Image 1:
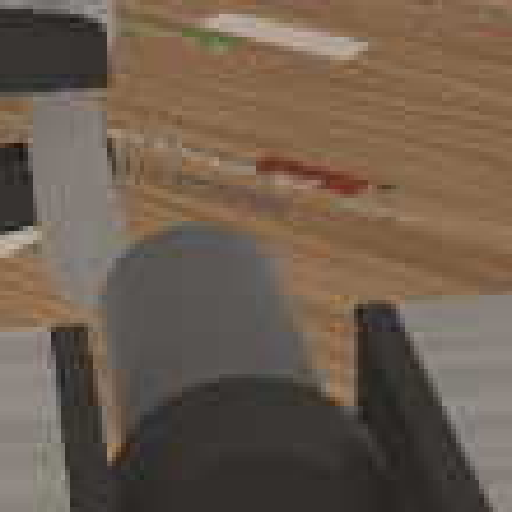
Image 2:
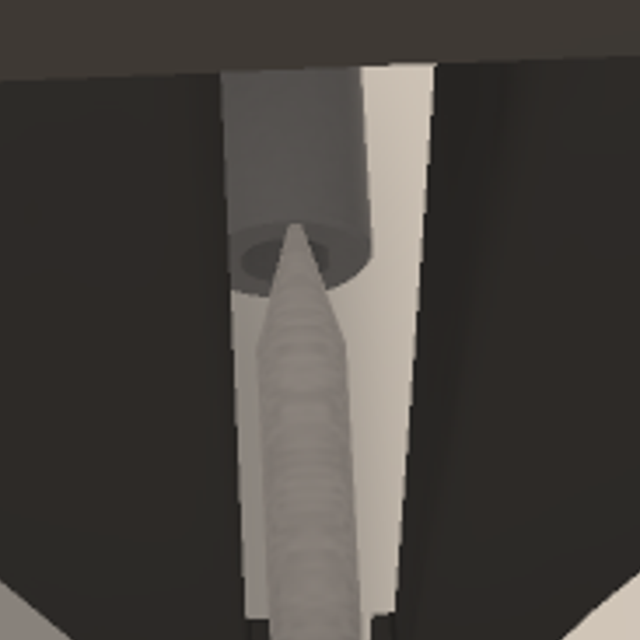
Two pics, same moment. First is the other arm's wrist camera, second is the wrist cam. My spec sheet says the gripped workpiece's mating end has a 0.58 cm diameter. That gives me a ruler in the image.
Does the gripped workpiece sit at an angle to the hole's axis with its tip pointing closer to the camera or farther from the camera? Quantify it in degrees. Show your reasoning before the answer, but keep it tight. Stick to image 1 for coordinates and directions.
Tip at (96, 317)
30 mm back along its center line: (64, 136)
If it were straight, that would be at (67, 137)
The difference has a component of 1.5 px closer to the camera
At about 11.99 px/mm, that's 1.5 / 11.99 = 0.1 mm
Its tail end leans asin(0.1 / 30) = 0° that way
=> 0°

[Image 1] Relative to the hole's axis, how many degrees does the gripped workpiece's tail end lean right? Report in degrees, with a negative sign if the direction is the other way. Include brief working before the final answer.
Tip at (96, 317)
30 mm back along its center line: (64, 136)
If it were straight, that would be at (67, 137)
The difference has a component of 2.1 px left
At about 12.98 px/mm, that's 2.1 / 12.98 = 0.2 mm
Its tail end leans asin(0.2 / 30) = 0° that way
=> 0
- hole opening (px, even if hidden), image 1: (192, 306)
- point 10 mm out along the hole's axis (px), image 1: (174, 238)
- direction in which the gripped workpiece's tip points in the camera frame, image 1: [0.01, 0.27, -0.96]
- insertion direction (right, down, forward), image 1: [0.00, 0.27, -0.96]
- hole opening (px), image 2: (286, 260)
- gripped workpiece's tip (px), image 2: (295, 226)
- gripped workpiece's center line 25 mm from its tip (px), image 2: (313, 585)
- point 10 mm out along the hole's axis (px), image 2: (293, 397)
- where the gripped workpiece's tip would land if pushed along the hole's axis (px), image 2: (294, 217)
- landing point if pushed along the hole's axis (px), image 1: (97, 321)
